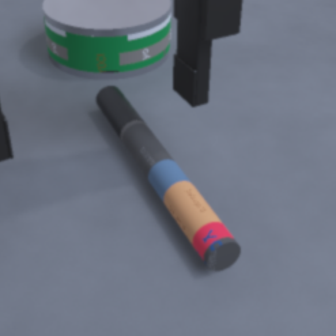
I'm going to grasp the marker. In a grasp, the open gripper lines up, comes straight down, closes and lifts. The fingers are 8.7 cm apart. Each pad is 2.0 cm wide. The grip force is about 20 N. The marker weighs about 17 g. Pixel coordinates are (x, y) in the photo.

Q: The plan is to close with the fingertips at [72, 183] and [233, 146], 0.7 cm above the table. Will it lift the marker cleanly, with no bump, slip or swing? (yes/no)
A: yes
